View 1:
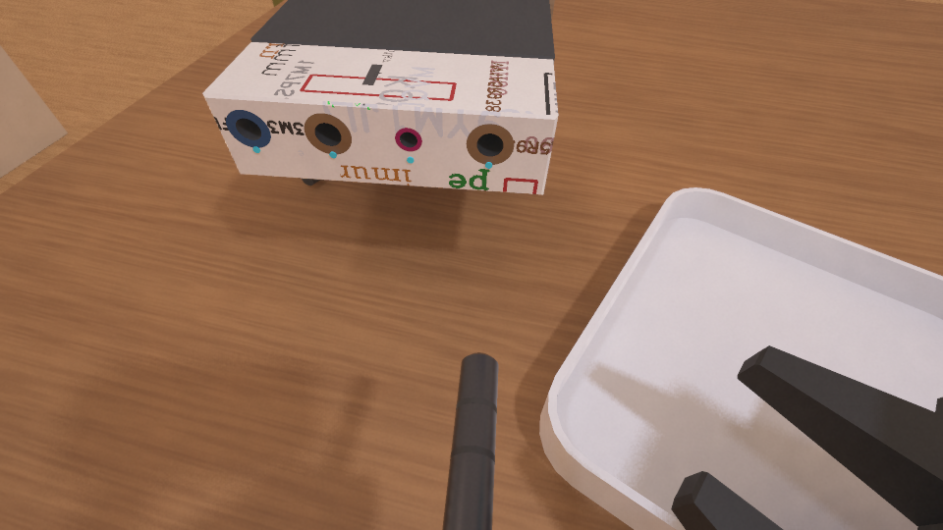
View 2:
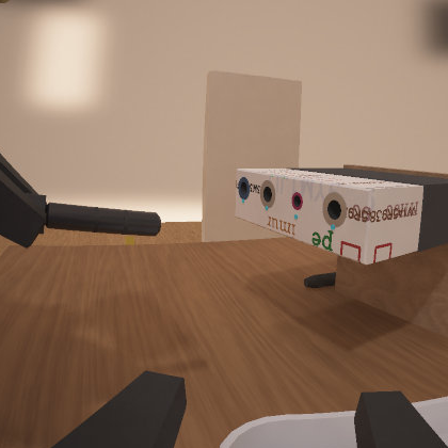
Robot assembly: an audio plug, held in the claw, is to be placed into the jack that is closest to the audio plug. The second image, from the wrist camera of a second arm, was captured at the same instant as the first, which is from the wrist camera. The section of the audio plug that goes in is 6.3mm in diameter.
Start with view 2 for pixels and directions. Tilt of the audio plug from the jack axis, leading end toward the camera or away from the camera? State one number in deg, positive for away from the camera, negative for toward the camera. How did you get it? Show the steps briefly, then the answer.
If it were straight, the audio plug would be seen about 74° from end-on
It's seen about 73° from end-on
Its rear end leans 74 - 73 = 1° toward the camera, so its leading end points away from the camera
Answer: +1
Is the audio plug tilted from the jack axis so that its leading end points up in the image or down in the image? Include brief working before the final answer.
Leading end at (158, 224)
20 mm back along its center line: (83, 218)
If it were straight, that would be at (83, 228)
The difference has a component of 9.7 px up in the image
At about 4.07 px/mm, that's 9.7 / 4.07 = 2.4 mm
Its rear end leans asin(2.4 / 20) = 7° that way, so its leading end points down in the image
Answer: Down
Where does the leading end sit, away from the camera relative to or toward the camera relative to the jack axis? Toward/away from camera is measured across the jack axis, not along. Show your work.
View 2: leading end at (158, 224), jack at (334, 209)
View 1: leading end at (480, 360), jack at (490, 145)
Let g be the gap along the axis, d the offset away from view 2's camera, and s the offset downward in view 2
s ≈ 0.3 mm
In view 2 it looks 45.4 mm out along the axis: 0.73 g + 0.68 d = 45.4
In view 1 it looks 1.6 mm across the axis (right is positive): -0.97 d + 0.25 s = 1.6
Solving: g = 63.7 mm, d = -1.6 mm
Answer: Toward
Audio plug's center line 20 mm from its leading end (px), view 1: (470, 480)
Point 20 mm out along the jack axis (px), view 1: (485, 194)
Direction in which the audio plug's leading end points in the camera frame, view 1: [0.08, -0.67, 0.74]
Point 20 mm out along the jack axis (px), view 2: (289, 213)
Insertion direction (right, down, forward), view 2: [0.82, 0.00, 0.57]
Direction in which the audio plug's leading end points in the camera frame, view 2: [0.81, 0.12, 0.57]
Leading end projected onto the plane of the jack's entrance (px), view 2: (337, 210)
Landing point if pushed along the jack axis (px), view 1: (496, 145)
